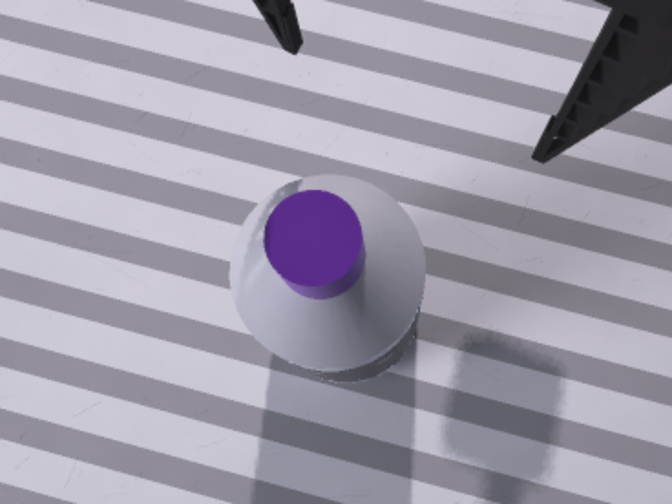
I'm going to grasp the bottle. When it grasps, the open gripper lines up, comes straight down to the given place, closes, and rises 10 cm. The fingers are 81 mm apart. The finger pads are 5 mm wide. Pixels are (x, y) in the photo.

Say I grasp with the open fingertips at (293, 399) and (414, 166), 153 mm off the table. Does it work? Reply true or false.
false
